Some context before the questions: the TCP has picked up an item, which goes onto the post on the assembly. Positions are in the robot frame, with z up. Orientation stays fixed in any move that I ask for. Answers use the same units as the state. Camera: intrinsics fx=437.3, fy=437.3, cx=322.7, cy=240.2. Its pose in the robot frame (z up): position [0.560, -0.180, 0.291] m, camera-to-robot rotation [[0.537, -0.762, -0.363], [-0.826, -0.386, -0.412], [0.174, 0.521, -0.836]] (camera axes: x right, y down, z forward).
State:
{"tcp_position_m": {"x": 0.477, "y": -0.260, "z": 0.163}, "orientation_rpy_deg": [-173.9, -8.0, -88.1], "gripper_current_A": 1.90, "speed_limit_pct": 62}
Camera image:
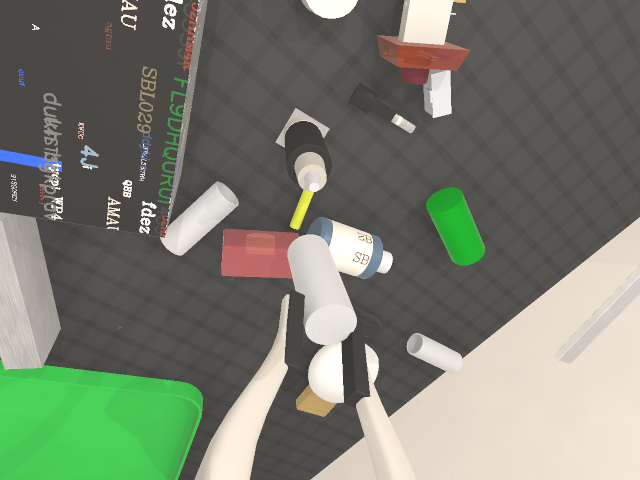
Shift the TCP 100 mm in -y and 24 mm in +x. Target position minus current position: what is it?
{"x": 0.024, "y": -0.100, "z": 0.000}

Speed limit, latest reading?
62%

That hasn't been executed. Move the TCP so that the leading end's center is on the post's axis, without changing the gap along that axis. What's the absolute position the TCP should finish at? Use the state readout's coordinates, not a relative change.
{"x": 0.503, "y": -0.248, "z": 0.162}
